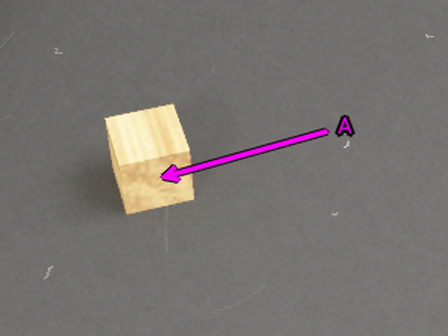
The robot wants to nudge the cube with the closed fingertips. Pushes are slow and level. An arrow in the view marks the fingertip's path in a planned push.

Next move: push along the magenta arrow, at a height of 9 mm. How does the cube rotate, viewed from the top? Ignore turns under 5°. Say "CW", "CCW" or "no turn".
CW
